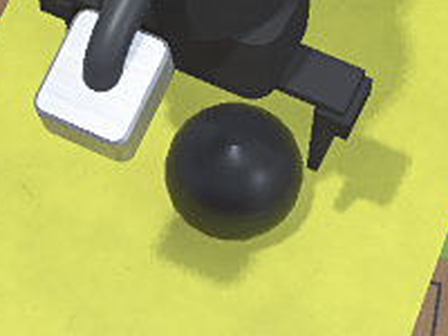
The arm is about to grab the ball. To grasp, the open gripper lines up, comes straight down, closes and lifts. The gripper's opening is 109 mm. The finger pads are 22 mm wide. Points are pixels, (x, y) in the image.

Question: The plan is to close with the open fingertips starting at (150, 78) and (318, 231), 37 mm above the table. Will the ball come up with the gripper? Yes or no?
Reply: Yes
